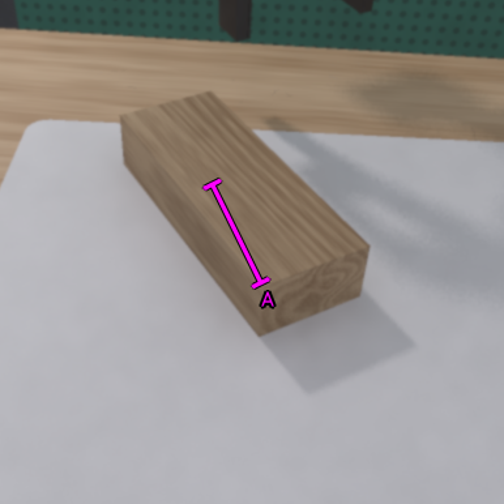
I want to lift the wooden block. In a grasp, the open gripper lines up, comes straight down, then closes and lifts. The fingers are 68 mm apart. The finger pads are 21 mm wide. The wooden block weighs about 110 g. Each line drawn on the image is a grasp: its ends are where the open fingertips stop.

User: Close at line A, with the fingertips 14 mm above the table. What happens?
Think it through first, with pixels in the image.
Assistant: Open fingertips: (212, 184) and (260, 282)
Way in: a finger hits the wooden block at (191, 162).
Answer: A finger hits the wooden block on the way in.
